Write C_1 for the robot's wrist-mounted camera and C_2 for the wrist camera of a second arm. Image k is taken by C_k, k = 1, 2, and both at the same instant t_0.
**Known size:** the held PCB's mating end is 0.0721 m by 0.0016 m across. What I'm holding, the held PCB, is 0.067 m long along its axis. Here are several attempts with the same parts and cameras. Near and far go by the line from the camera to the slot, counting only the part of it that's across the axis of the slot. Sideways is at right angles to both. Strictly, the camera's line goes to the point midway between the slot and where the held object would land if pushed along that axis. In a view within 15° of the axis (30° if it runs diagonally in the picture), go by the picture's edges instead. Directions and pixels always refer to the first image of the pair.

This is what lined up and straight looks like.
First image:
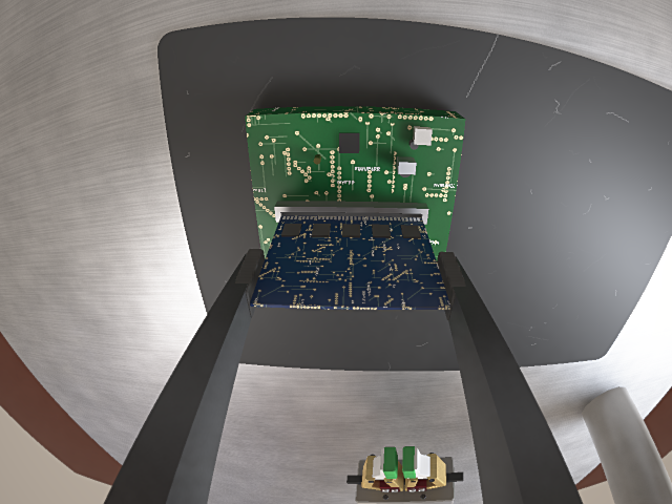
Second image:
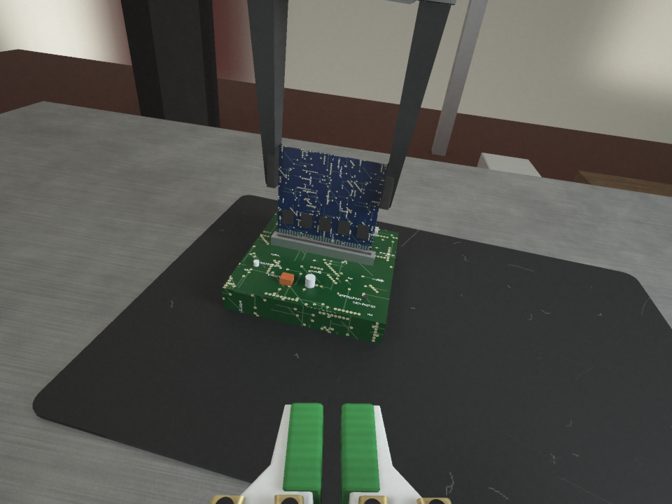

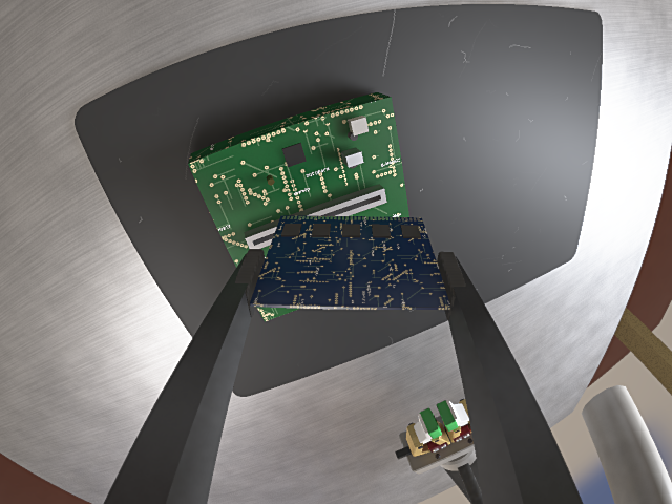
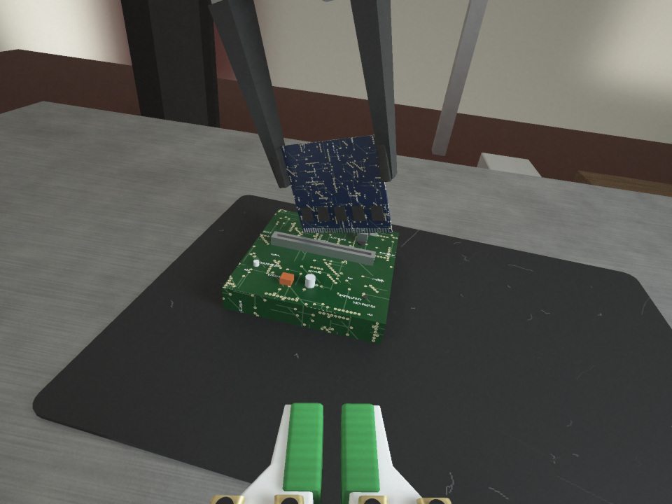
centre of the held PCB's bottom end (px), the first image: (351, 217)
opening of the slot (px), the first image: (318, 219)
